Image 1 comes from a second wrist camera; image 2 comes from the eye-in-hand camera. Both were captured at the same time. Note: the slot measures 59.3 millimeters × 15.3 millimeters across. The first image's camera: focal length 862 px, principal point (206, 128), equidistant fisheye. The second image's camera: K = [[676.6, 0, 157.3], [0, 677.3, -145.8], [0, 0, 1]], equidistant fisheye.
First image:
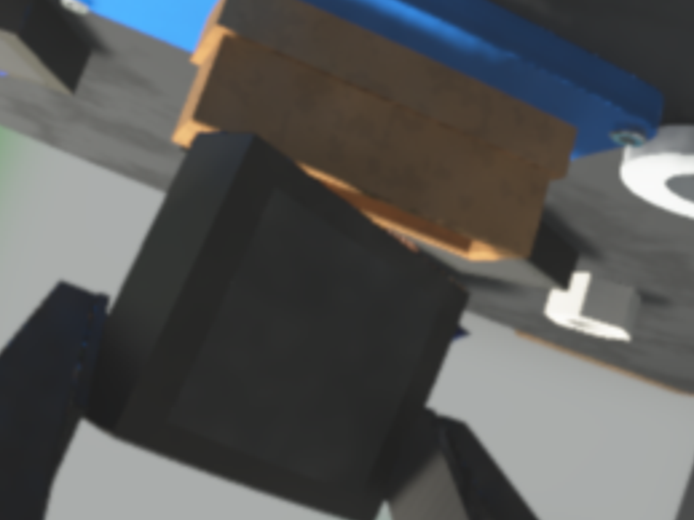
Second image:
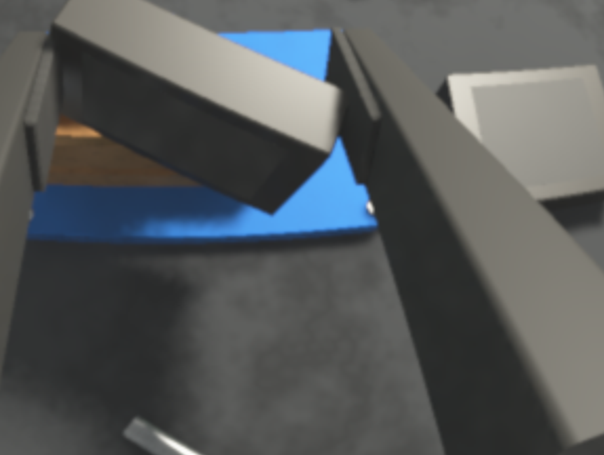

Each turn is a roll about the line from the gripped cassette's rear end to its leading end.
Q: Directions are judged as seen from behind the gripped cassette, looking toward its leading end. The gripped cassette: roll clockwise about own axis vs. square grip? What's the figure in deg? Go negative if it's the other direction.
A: 26.6
